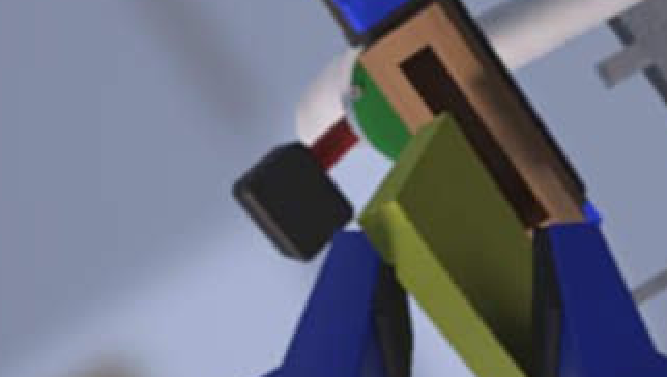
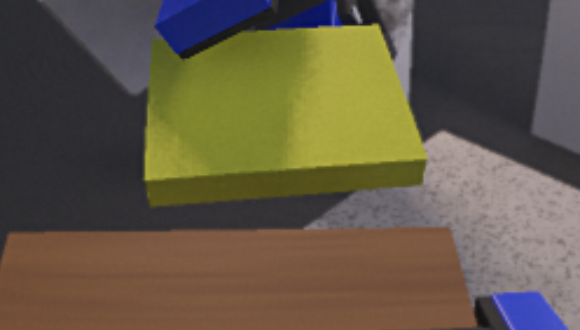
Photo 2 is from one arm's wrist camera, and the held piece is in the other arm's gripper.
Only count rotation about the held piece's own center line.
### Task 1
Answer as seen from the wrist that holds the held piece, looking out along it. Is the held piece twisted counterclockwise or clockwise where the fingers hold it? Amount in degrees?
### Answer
30 degrees counterclockwise
